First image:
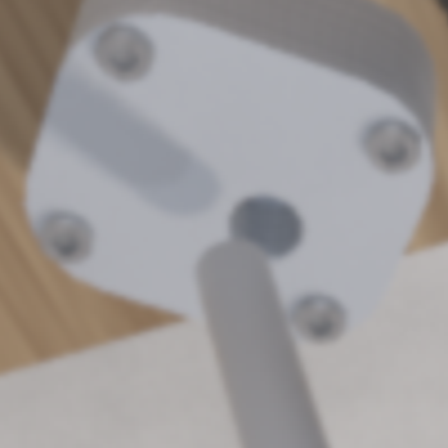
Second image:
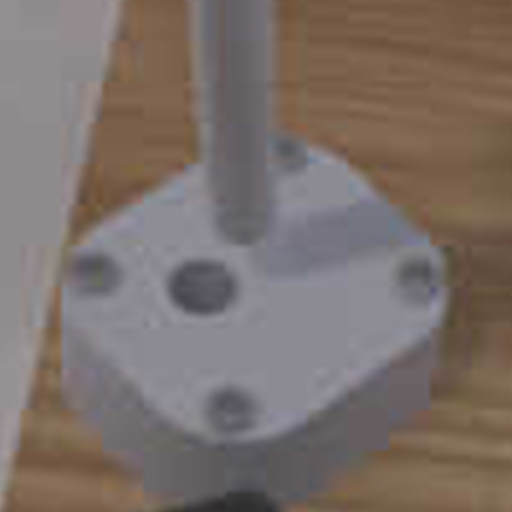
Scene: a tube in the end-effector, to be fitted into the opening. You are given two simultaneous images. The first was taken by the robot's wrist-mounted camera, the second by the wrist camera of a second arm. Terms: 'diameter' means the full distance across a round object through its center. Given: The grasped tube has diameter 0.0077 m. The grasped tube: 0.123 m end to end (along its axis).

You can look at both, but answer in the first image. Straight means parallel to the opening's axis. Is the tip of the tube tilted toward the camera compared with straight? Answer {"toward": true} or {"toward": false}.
{"toward": false}
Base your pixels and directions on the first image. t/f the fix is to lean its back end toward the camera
false
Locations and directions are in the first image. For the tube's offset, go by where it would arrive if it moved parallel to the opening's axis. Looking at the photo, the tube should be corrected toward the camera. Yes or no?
No
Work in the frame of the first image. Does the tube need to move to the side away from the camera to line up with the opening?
Yes
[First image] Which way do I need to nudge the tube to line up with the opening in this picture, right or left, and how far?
Right, 2 mm
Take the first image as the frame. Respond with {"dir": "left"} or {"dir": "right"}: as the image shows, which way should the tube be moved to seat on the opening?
{"dir": "right"}
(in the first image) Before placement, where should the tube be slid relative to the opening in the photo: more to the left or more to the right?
It should be slid more to the right.
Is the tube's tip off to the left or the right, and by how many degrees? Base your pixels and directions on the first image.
The left, 14°
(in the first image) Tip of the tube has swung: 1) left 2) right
1
